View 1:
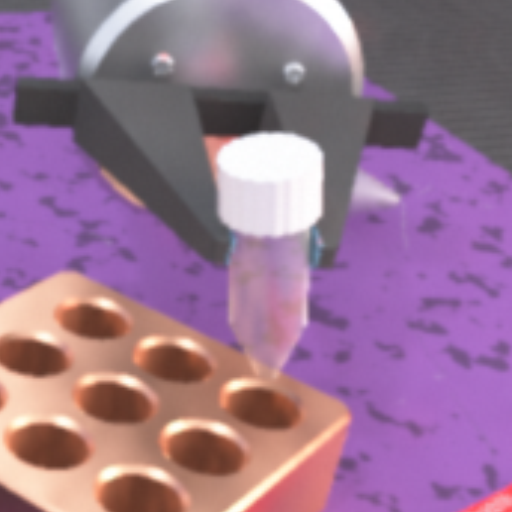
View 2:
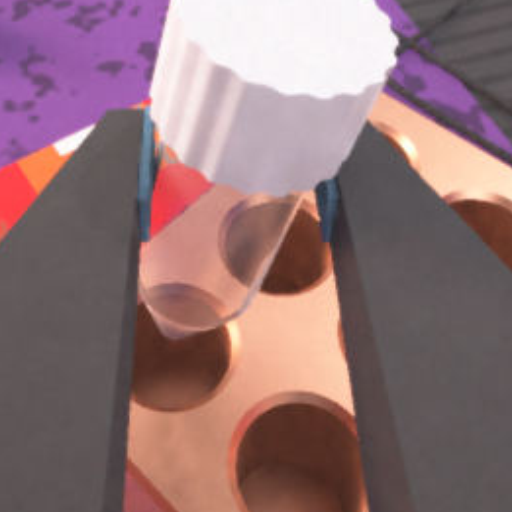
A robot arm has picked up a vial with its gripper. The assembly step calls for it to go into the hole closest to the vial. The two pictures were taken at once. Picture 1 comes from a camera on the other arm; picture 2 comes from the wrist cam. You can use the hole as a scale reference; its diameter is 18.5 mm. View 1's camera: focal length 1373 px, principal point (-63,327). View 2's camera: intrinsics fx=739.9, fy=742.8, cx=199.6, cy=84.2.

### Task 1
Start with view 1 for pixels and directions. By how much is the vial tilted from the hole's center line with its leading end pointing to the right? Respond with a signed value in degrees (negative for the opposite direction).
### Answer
11
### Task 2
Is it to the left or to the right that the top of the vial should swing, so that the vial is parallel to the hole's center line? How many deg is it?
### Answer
right, 11°
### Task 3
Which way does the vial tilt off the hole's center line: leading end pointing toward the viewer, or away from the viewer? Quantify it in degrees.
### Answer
away, 6°
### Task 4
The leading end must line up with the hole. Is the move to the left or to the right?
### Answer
right
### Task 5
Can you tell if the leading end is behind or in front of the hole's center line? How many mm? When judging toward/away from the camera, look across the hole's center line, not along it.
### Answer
behind, 0.9 mm
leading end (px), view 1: (267,374)
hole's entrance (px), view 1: (263,404)
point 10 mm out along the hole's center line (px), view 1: (272,369)
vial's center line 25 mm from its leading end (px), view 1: (268,286)
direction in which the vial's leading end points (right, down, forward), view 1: [0.13, 0.82, 0.55]
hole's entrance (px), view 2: (172,343)
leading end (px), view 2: (173,325)
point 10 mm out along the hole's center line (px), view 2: (170,311)
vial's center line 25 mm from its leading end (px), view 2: (210,224)
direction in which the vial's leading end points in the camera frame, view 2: [-0.21, 0.72, 0.67]
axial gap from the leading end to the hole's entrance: 8.0 mm
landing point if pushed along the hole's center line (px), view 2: (175,350)
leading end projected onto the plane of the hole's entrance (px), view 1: (260,401)
